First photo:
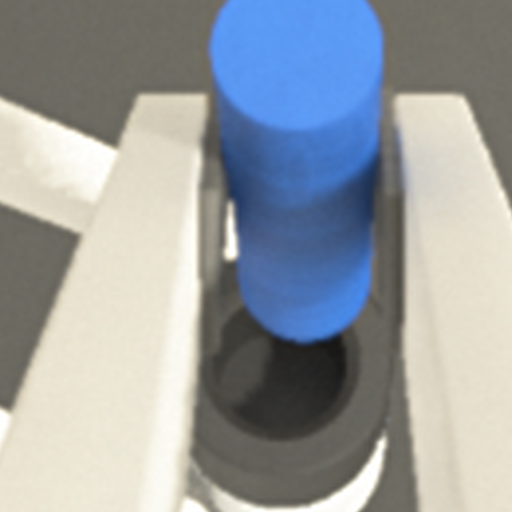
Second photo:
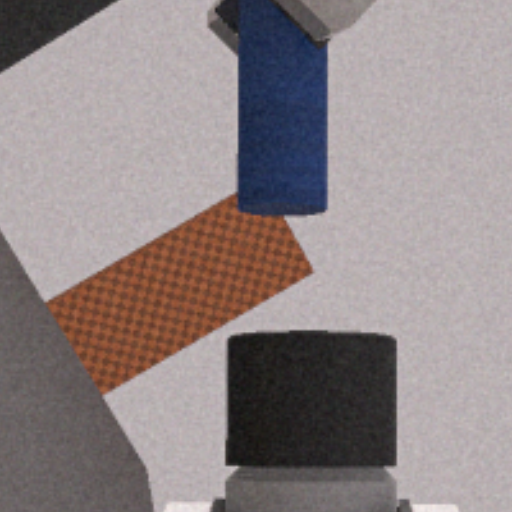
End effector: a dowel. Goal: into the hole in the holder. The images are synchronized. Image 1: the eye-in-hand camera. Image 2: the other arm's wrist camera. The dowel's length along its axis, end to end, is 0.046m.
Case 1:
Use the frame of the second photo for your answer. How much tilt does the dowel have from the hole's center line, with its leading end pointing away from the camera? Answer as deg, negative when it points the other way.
+0.5
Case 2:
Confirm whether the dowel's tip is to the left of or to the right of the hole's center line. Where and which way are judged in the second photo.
left
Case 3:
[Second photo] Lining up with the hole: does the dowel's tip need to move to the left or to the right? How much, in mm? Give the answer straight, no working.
right, 3.4 mm
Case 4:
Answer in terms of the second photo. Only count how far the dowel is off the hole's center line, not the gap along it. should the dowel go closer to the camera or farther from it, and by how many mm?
closer to the camera, 0.6 mm
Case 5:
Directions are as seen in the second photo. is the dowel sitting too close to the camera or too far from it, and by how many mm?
too far from the camera, 0.6 mm
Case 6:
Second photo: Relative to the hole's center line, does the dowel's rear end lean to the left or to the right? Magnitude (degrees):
right, 0.2°
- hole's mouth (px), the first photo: [279, 358]
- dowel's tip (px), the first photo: [304, 274]
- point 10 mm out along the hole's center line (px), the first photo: [278, 325]
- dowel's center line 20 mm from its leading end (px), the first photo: [301, 190]
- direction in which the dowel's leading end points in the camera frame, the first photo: [0.05, 0.50, 0.86]
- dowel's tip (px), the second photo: [281, 209]
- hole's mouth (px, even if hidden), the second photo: [311, 337]
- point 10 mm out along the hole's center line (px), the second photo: [312, 247]
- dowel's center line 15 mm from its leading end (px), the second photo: [283, 78]
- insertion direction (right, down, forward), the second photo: [0.00, 0.99, -0.11]
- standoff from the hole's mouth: 14.3 mm
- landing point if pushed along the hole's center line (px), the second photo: [281, 337]
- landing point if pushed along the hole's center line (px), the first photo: [304, 324]
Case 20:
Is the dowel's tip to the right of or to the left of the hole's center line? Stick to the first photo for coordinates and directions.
right
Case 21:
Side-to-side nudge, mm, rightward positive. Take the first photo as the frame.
-2.1 mm
